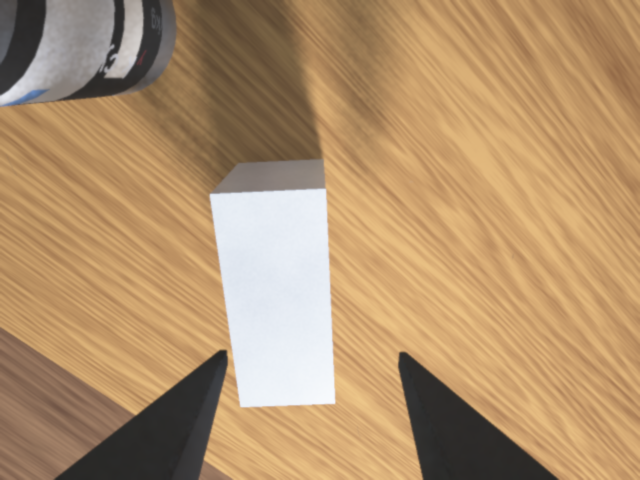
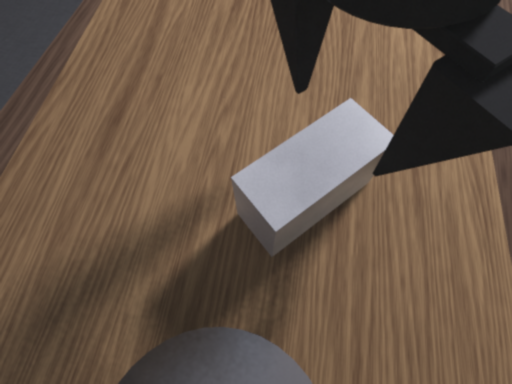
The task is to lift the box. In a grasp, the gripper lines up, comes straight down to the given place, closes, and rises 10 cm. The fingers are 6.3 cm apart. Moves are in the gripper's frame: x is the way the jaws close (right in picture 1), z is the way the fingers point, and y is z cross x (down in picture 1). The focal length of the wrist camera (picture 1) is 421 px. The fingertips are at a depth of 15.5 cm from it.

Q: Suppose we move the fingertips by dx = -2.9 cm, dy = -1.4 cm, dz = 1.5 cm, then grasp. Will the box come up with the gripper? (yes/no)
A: no

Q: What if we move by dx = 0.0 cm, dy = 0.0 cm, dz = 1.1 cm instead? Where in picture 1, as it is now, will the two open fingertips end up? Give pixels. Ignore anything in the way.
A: (234, 338) and (393, 340)

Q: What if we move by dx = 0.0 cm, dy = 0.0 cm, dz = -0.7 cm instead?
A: (223, 367) and (401, 370)
